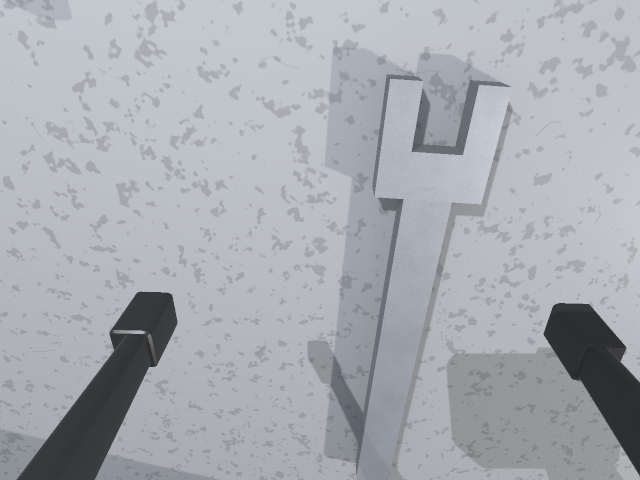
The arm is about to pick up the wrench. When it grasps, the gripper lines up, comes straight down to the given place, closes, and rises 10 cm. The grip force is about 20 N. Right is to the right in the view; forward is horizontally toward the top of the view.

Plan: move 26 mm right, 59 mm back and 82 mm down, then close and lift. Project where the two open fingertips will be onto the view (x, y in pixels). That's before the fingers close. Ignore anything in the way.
(302, 302) and (496, 307)

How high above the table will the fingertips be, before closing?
3 mm

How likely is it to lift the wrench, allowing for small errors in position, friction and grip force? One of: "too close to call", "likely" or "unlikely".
likely

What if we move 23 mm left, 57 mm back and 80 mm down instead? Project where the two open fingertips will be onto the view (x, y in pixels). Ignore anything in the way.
(201, 298) and (396, 303)

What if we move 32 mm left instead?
(53, 306) and (420, 317)

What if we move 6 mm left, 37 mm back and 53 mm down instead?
(217, 300) and (450, 307)

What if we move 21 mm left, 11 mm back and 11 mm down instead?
(122, 314) and (447, 323)

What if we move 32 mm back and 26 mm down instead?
(215, 335) and (490, 343)

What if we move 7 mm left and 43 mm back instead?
(176, 419) and (487, 430)
